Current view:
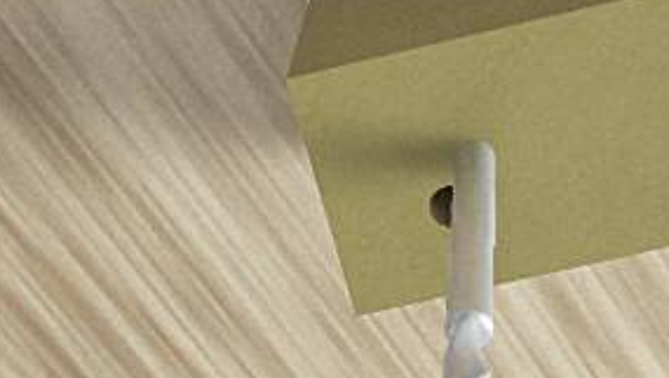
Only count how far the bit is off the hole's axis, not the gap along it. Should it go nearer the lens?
No

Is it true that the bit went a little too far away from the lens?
No

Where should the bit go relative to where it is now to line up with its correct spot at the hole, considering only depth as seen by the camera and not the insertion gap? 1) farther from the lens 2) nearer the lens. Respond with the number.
1

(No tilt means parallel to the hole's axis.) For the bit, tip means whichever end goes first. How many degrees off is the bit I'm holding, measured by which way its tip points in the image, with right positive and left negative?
3.0°

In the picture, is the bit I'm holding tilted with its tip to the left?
No

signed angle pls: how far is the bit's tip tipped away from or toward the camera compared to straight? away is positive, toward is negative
-6.1°

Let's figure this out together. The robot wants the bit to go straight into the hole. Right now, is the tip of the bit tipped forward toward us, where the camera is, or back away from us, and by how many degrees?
Forward toward us, 6.1 degrees.

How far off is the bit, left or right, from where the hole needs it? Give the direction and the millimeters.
2.3 mm right
